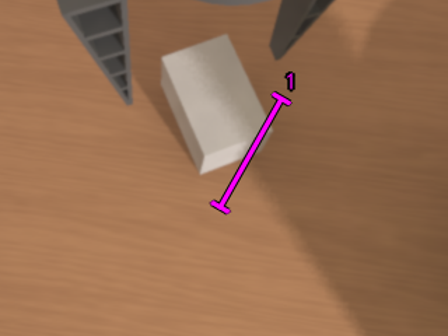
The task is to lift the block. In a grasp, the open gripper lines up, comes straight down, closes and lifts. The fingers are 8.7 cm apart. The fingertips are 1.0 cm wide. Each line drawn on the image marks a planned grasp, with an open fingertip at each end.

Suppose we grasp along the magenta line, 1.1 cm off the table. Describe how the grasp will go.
It slips out as the fingers close.
